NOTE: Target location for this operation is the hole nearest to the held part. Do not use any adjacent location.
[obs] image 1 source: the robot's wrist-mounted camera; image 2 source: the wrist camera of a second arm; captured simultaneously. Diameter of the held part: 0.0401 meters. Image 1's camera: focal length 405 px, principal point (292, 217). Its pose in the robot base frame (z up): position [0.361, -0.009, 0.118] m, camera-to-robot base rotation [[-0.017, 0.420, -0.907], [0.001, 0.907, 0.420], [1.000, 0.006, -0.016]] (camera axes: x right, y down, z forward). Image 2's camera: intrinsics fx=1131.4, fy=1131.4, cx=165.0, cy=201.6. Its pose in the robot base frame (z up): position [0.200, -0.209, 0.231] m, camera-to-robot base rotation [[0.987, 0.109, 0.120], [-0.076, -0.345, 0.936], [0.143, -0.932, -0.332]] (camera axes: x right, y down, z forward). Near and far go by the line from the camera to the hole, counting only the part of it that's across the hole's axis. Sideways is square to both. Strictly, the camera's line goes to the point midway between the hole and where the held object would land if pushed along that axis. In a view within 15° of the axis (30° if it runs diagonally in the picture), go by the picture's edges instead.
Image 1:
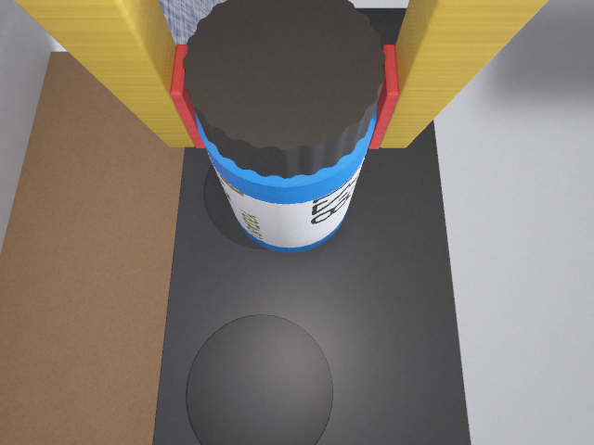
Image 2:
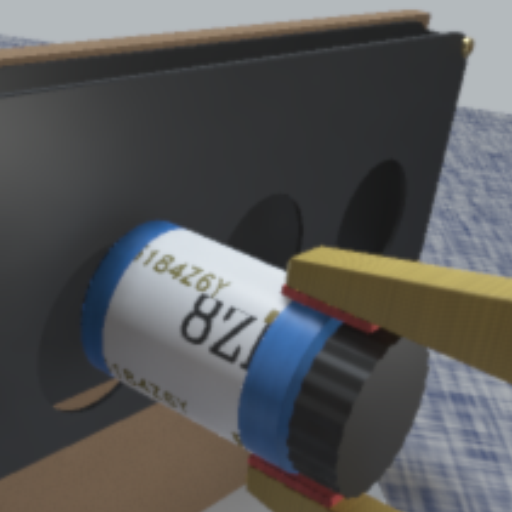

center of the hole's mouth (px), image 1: (266, 188)
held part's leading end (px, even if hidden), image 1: (290, 199)
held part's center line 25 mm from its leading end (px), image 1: (289, 168)
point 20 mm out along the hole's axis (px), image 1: (261, 164)
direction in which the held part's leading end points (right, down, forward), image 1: [0.01, 0.32, 0.95]
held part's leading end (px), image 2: (131, 293)
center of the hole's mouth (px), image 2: (104, 327)
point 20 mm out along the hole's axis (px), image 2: (165, 359)
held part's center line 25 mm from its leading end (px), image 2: (210, 332)
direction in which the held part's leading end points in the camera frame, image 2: [-0.77, -0.32, 0.56]
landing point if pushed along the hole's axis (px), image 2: (122, 289)
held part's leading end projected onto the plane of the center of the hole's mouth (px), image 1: (290, 202)
